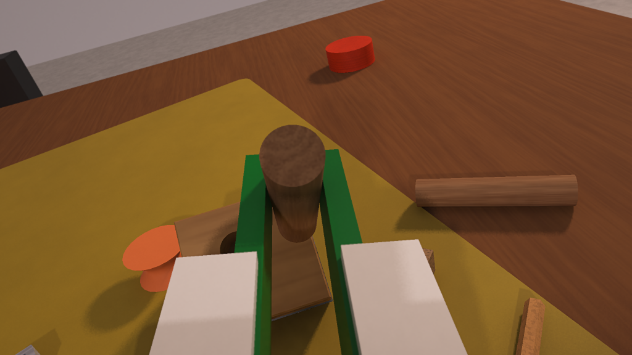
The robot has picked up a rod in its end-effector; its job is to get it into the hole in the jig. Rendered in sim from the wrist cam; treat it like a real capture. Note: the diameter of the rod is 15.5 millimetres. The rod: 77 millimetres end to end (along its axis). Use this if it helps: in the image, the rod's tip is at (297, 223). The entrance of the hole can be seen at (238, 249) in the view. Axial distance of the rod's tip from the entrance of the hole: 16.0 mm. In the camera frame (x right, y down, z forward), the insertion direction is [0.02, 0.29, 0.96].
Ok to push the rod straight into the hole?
Not yet. Swing the rod's tail end 3° to the left, pivoting on its leading end. Move the rod 26 mm to the left and 8 mm toward the bottom of the picture. Then slide it straight in.
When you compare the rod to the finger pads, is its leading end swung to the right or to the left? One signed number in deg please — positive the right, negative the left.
0
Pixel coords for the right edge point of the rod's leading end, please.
(316, 223)
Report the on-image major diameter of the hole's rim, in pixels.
38 px
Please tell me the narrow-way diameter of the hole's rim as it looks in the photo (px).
36 px
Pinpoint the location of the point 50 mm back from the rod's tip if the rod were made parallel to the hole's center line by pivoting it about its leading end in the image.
(286, 189)
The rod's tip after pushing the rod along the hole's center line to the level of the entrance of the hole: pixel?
(299, 230)
